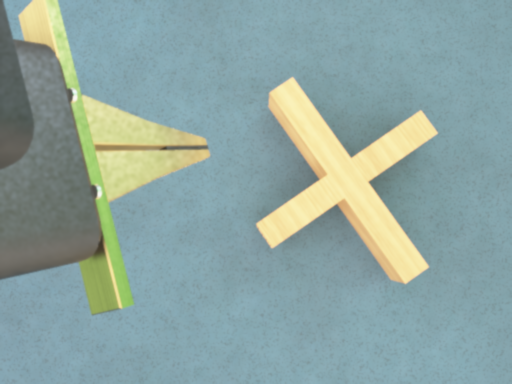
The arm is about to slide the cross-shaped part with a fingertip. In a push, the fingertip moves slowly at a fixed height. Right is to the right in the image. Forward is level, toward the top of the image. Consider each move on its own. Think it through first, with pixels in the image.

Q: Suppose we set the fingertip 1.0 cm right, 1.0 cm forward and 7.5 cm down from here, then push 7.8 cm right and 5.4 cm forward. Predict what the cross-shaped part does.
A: Center of mass: (343, 181)
Path: (233, 155) to (359, 69)
Looking along the push, its line passes 5.1 cm left of the center of mass.
Pushing on the left turns it clockwise.
Answer: It slides, and turns clockwise by about 40° (seen from above).

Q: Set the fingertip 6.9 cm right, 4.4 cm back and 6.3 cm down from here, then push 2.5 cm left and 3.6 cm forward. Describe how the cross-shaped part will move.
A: Center of mass: (343, 181)
Path: (335, 244) to (291, 181)
Looking along the push, its line passes 2.6 cm left of the center of mass.
Pushing on the left turns it clockwise.
Answer: It slides, and turns clockwise by about 30° (seen from above).

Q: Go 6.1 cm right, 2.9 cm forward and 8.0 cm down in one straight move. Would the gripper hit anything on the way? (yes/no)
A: Path of the gripper's tip: (205, 148) to (316, 128)
Height above the table: 8.1 cm to 0.1 cm
After 7.4 cm, a finger hits the cross-shaped part at (291, 124).
Answer: yes

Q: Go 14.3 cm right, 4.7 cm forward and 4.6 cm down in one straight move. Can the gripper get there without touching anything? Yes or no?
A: Path of the gripper's tip: (205, 148) to (470, 81)
Height above the table: 8.1 cm to 3.5 cm
Nothing is in the way.
Answer: Yes

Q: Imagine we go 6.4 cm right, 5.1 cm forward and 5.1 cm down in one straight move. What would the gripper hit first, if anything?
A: Path of the gripper's tip: (205, 148) to (327, 78)
Height above the table: 8.1 cm to 3.0 cm
Nothing is in the way.
Answer: Nothing
